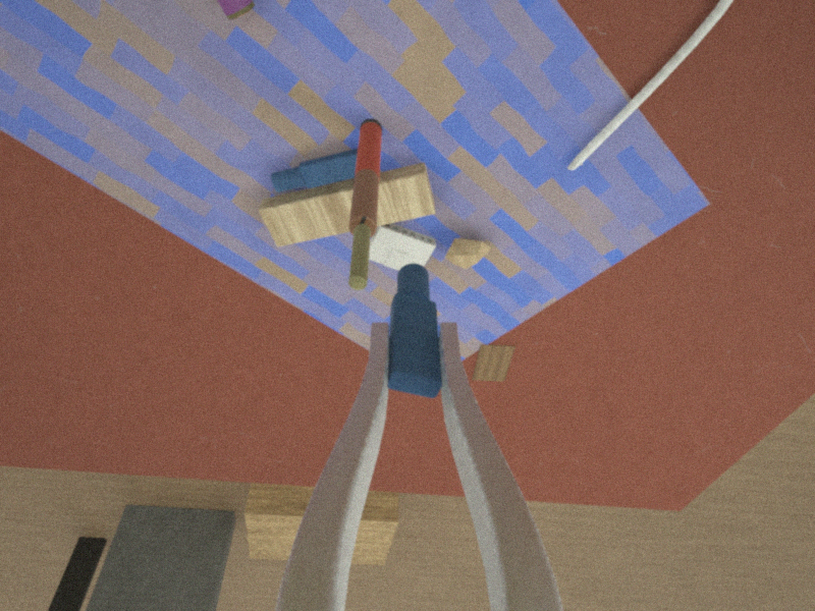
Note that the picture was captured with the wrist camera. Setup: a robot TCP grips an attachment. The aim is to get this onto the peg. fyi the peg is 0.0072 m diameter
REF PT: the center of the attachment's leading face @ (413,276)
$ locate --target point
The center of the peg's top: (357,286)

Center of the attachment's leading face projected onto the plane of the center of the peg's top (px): (412,271)
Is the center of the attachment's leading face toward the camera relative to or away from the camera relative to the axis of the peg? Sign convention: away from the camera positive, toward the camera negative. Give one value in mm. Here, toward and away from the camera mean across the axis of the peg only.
-8
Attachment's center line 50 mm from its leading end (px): (414,369)
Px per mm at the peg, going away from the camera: 2.0
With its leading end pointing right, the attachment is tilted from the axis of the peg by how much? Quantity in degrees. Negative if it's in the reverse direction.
1.0
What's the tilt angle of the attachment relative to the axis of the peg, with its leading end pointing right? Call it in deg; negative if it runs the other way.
1.0
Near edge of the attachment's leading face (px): (414,262)
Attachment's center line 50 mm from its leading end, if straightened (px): (415,385)
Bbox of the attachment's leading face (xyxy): [397, 262, 428, 289]
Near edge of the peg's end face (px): (357,282)
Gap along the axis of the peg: 2 mm
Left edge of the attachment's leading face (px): (397,275)
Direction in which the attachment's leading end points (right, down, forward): [0.00, -0.59, 0.80]
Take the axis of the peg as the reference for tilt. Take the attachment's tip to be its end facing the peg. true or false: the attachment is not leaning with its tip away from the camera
false
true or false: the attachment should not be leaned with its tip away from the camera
true
